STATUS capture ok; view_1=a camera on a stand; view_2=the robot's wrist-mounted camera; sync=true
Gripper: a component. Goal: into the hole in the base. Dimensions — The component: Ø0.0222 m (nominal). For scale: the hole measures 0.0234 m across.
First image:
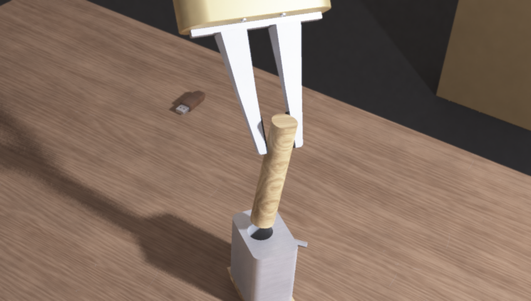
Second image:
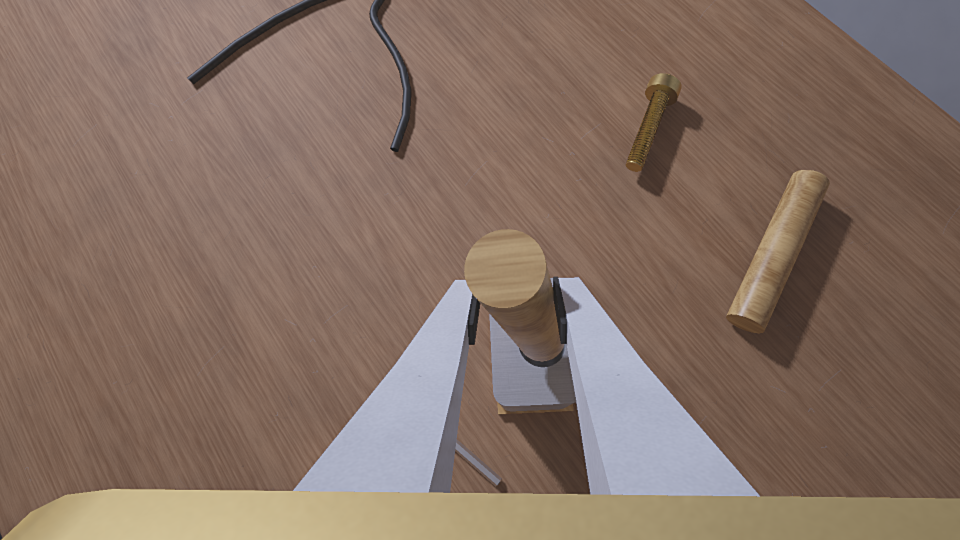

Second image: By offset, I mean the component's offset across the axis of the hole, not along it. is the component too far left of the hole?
yes
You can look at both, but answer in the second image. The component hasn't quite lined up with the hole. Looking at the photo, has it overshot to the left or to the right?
It has overshot to the left.
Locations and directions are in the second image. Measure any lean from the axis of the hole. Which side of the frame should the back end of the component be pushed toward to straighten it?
Right
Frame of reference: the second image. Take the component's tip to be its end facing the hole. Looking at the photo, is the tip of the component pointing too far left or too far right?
It's pointing too far right.
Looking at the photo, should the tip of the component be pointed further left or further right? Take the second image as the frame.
It should be pointed further left.
